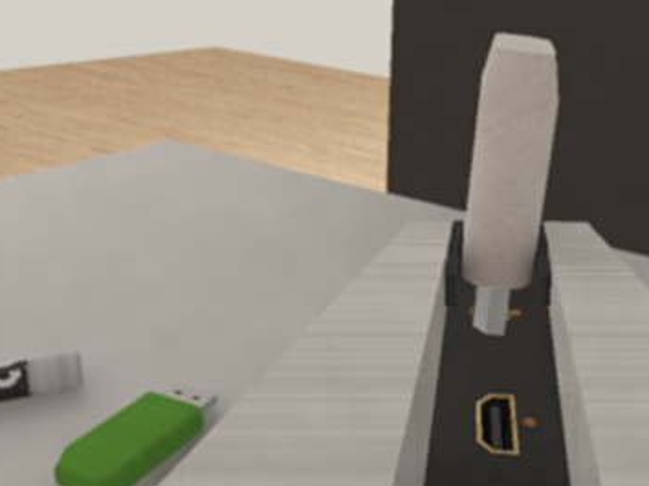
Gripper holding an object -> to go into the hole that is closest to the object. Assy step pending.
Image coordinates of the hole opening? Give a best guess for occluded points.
[496, 422]
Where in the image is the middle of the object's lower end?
[488, 313]
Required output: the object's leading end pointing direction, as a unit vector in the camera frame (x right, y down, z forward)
[-0.13, 0.93, 0.35]
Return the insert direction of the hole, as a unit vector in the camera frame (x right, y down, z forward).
[-0.09, 0.93, 0.35]
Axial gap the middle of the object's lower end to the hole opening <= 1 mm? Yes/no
No
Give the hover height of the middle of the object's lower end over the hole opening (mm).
20 mm
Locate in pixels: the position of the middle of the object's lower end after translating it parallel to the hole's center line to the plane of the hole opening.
[478, 422]
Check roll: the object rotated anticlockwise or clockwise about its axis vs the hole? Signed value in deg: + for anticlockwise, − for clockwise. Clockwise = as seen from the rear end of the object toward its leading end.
-2
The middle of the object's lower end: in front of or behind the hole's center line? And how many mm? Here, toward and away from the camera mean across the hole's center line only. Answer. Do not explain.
0 mm
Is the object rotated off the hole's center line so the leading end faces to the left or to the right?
Left
